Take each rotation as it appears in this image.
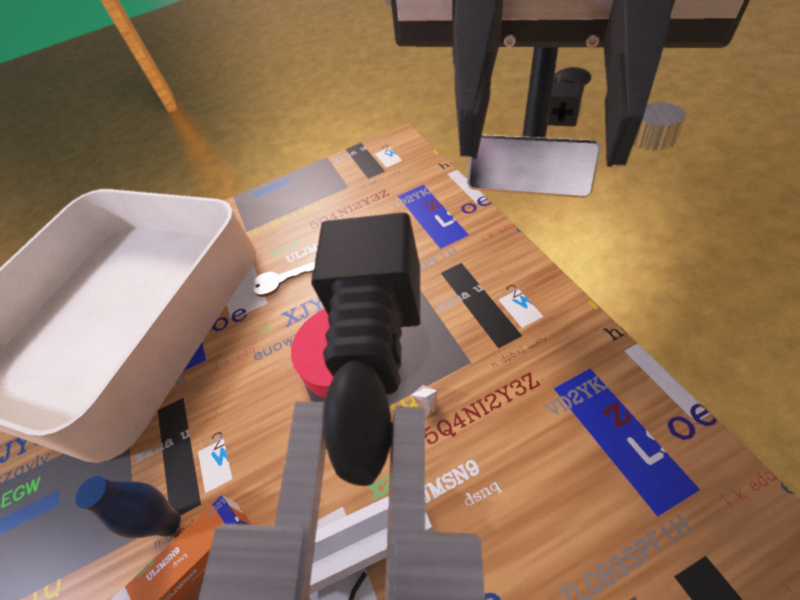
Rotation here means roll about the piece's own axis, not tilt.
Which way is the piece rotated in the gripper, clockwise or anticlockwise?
anticlockwise
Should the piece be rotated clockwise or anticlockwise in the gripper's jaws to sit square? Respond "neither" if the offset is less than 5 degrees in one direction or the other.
clockwise
